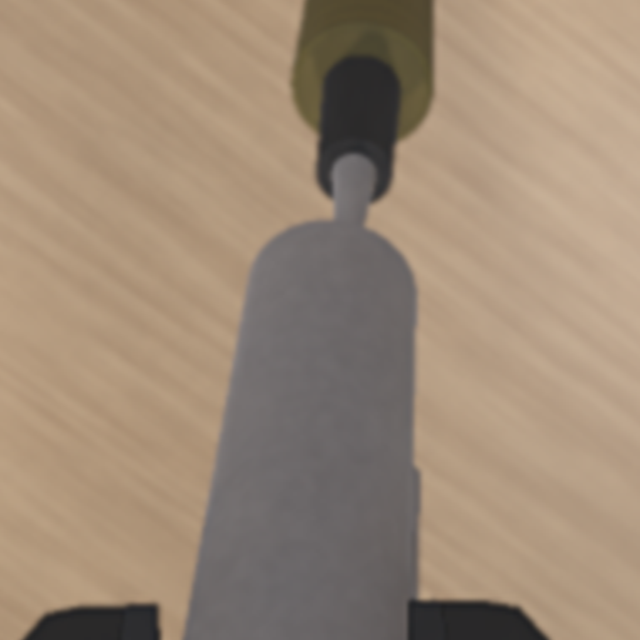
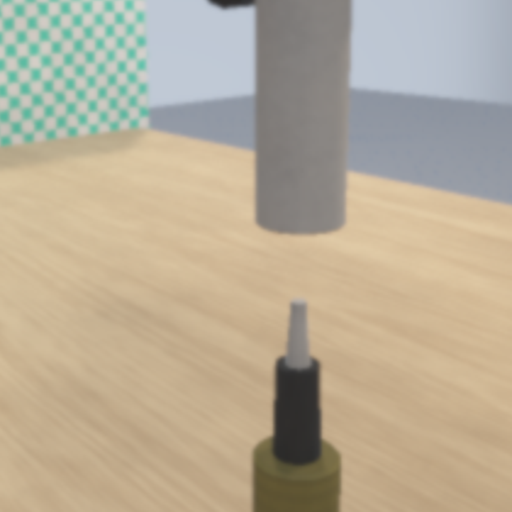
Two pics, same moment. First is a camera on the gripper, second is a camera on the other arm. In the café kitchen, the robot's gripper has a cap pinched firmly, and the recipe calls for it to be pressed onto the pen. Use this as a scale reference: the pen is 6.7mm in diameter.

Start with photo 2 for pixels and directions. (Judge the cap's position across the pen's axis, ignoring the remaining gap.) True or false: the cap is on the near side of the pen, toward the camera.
True

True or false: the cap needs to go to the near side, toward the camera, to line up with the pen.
False

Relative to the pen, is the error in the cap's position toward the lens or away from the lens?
Toward the lens
